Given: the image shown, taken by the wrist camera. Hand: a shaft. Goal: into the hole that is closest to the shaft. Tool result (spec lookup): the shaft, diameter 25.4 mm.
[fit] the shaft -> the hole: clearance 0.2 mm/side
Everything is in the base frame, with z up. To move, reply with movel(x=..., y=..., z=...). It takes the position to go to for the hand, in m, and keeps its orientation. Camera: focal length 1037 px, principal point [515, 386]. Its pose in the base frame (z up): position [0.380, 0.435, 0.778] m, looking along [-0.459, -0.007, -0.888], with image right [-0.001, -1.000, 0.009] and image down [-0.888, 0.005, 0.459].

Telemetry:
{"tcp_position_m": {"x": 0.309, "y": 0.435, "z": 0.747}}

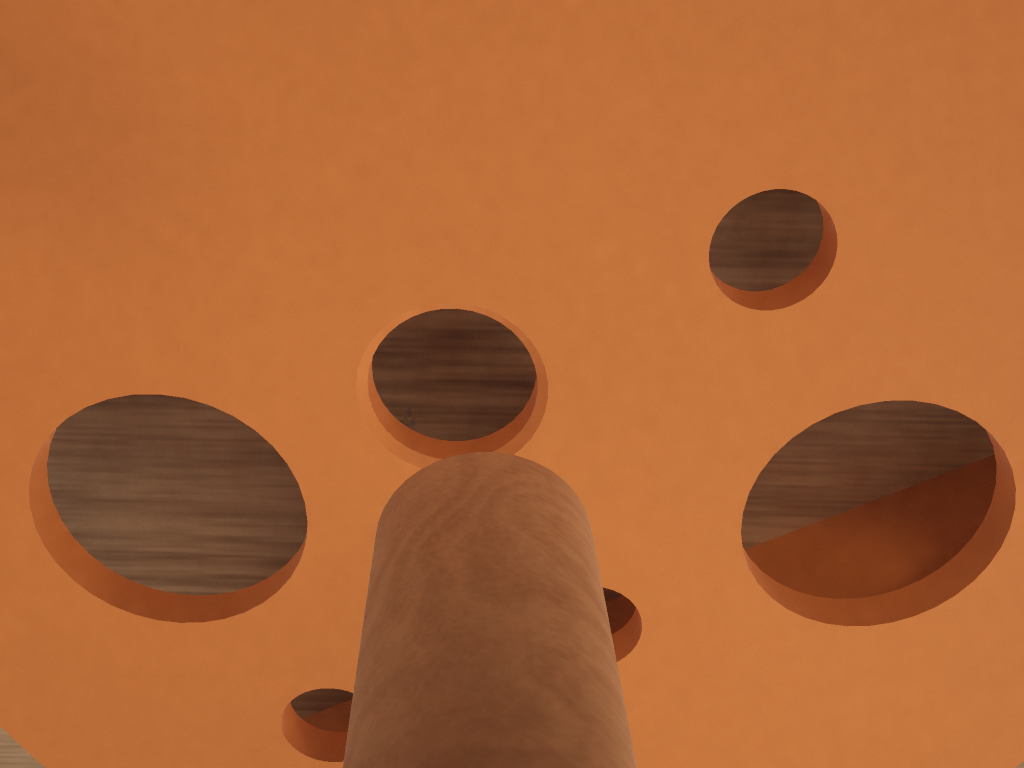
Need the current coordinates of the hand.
{"x": 0.309, "y": 0.435, "z": 0.747}
